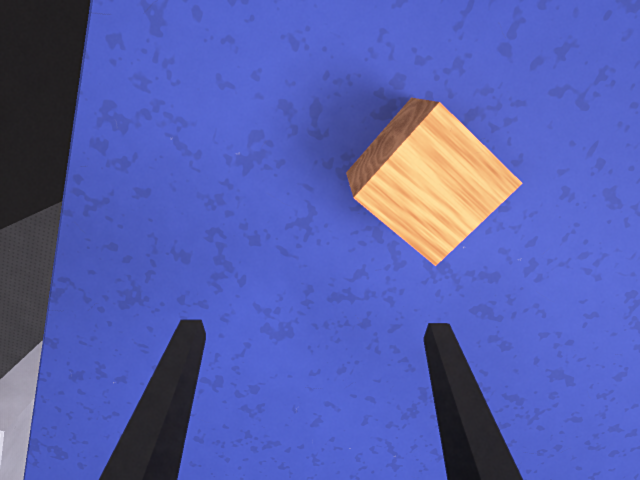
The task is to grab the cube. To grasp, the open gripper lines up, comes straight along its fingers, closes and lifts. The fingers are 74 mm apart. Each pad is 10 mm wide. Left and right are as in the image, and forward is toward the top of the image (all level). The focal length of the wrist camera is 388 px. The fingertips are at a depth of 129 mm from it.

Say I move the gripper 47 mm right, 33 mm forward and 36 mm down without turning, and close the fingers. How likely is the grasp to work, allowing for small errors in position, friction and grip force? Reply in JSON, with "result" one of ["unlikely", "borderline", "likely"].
{"result": "borderline"}
